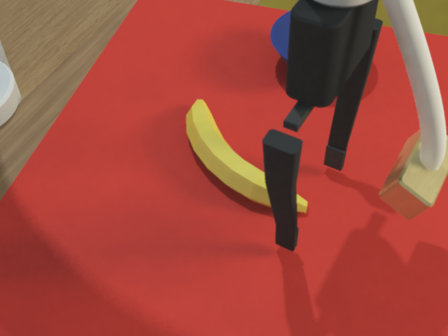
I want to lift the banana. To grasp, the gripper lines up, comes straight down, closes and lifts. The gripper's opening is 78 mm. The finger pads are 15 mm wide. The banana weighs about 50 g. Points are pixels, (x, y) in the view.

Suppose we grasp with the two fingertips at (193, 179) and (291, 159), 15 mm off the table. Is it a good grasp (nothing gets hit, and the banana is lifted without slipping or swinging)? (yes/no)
no
